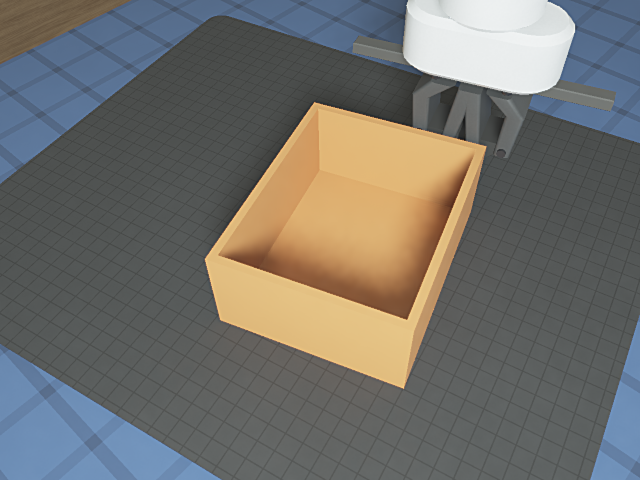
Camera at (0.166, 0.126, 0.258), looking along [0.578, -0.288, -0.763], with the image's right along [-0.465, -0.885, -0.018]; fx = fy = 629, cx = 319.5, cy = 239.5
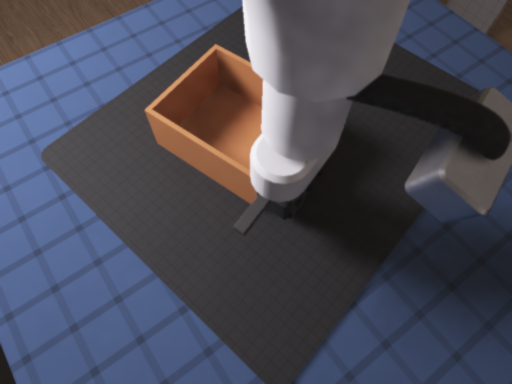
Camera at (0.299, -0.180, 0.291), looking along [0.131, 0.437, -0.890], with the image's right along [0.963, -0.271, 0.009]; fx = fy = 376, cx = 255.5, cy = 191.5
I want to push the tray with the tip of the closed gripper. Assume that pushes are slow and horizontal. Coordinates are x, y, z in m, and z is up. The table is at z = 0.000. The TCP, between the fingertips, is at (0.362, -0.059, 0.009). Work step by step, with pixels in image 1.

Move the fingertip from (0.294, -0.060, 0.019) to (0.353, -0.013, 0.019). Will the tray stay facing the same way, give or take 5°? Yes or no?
Center of mass: (354, 240)
Path: (542, 241) to (398, 199)
Looking along the push, its line passes 0.034 m right of the center of mass.
Pushing on the right turns it counterclockwise.
Answer: No
